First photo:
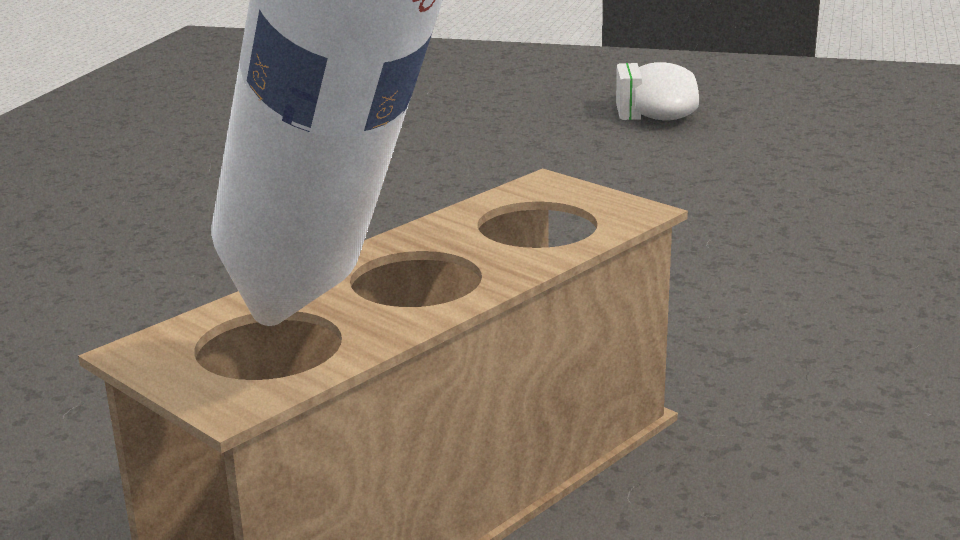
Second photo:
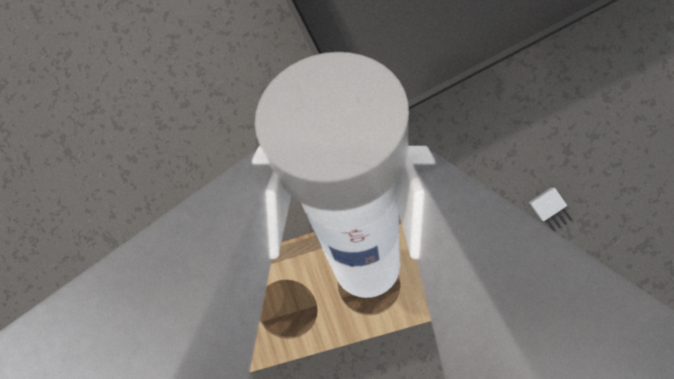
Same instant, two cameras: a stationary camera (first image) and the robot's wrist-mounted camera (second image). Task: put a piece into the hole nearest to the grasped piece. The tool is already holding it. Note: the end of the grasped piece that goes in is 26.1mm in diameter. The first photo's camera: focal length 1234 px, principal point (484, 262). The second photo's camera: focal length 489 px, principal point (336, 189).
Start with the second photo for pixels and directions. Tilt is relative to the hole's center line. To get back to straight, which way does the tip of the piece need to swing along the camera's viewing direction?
Toward the camera
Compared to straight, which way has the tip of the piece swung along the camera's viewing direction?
Away from the camera
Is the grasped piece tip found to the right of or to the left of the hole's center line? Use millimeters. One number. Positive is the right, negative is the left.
0.5
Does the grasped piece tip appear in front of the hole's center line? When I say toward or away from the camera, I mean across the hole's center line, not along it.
Yes
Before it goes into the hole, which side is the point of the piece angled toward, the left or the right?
It's angled toward the right.
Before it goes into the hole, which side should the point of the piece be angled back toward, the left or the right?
It should be angled back toward the left.
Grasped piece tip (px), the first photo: (268, 311)
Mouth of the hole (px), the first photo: (268, 343)
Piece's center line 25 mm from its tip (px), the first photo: (288, 230)
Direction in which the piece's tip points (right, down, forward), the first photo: [-0.27, 0.60, 0.75]
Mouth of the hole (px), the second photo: (368, 285)
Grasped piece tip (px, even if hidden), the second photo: (370, 280)
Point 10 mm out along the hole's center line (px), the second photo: (368, 291)
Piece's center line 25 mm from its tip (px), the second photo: (366, 263)
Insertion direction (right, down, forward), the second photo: [0.09, -0.11, 0.99]
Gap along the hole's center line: 9.4 mm
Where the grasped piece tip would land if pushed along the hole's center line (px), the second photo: (370, 274)
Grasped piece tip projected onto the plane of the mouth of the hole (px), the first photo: (273, 355)
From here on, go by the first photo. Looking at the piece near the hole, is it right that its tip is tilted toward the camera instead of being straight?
No
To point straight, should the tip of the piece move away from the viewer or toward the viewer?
toward
